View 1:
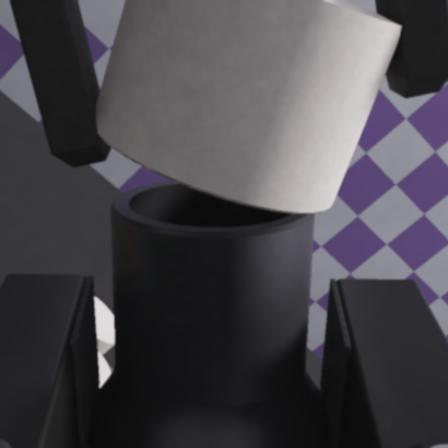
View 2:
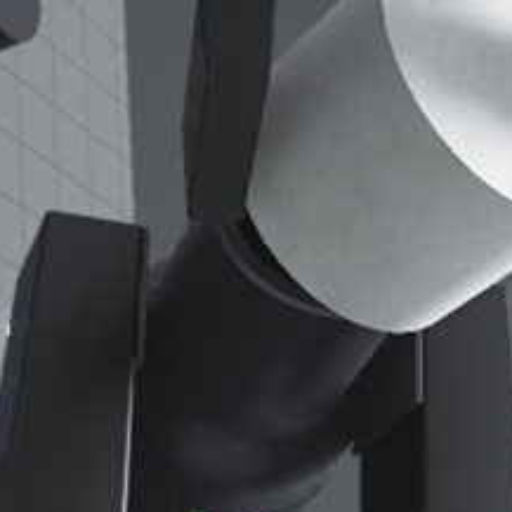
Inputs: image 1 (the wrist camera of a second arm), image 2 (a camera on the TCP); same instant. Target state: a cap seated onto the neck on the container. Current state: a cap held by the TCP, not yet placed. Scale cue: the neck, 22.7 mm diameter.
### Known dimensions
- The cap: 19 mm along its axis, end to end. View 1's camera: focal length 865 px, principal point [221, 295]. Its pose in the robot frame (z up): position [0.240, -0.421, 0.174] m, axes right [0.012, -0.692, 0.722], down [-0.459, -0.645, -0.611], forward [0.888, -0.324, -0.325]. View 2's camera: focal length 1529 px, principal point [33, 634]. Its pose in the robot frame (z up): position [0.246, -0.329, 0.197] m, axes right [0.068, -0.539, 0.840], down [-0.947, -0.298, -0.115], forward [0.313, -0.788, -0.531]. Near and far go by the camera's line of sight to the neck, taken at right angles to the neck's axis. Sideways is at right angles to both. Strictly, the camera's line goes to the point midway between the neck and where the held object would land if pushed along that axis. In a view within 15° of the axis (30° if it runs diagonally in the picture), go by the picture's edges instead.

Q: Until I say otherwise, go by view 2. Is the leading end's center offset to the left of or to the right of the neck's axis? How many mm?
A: 1.2 mm right
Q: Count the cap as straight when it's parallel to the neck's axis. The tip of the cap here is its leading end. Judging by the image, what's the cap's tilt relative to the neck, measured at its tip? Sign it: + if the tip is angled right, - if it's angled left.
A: -16.3°
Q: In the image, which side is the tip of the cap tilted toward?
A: Left
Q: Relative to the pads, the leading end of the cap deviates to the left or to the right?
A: Left
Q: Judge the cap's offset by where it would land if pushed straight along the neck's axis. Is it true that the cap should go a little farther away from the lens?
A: Yes
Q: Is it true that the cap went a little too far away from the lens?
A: No
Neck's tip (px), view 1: [212, 202]
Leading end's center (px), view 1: [213, 160]
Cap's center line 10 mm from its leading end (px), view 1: [244, 68]
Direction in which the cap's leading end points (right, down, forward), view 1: [-0.32, 0.87, 0.37]
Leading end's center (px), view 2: [349, 200]
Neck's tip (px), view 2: [325, 214]
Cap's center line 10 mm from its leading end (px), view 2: [429, 136]
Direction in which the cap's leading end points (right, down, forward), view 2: [-0.50, 0.31, 0.81]
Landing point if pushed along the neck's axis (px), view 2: [327, 236]
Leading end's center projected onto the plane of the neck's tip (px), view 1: [212, 209]
